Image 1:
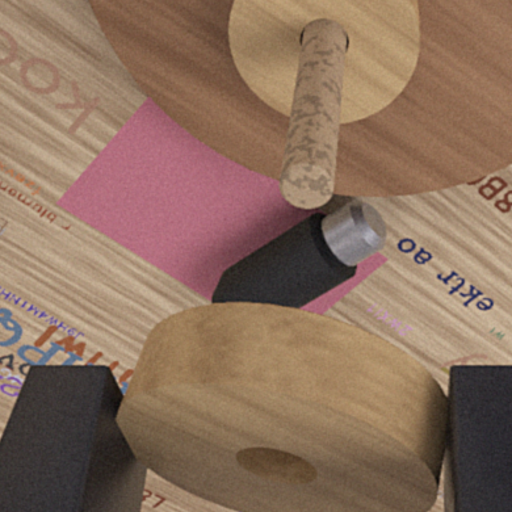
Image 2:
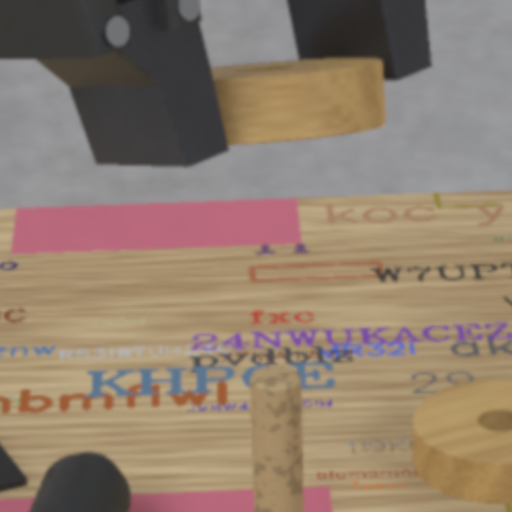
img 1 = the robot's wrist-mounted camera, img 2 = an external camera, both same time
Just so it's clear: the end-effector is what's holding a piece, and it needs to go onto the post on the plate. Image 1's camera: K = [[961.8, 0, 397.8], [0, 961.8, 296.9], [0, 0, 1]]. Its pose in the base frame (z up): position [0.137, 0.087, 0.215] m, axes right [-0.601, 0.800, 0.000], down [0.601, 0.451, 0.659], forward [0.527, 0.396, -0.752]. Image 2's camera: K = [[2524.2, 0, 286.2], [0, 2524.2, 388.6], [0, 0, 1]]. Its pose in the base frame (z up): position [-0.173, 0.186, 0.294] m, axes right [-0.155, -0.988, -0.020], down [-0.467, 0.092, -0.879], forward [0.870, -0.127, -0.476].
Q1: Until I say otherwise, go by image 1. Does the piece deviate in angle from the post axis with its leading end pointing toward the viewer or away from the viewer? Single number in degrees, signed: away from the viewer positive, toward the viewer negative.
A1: -16

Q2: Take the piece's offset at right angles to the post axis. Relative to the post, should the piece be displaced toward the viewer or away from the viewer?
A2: Away from the viewer

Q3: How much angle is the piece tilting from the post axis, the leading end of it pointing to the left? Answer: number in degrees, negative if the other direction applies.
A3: -8

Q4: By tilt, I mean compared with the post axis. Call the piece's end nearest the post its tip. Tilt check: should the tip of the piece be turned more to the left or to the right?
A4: left

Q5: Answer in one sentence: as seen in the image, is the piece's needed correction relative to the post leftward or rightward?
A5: Its needed correction is leftward.

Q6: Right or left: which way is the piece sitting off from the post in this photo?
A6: right
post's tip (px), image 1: (306, 188)
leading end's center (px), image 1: (297, 390)
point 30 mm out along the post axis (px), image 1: (291, 308)
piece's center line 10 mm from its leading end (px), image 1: (277, 461)
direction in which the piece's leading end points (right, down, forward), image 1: [0.18, -0.82, 0.55]
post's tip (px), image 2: (275, 375)
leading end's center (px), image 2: (268, 132)
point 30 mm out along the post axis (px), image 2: (271, 222)
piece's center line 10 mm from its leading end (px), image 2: (263, 72)
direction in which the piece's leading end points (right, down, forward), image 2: [0.07, 0.98, 0.18]
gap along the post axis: 48.0 mm
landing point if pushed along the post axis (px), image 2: (274, 384)
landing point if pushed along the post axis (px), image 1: (320, 177)
